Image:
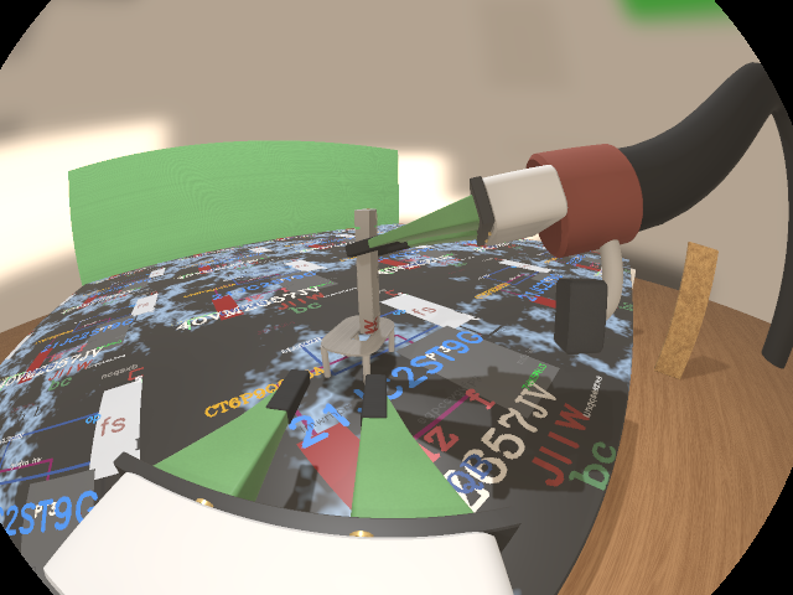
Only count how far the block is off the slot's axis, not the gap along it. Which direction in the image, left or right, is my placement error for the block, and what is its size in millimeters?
Right, 6 mm
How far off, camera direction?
4 mm too far from the camera.
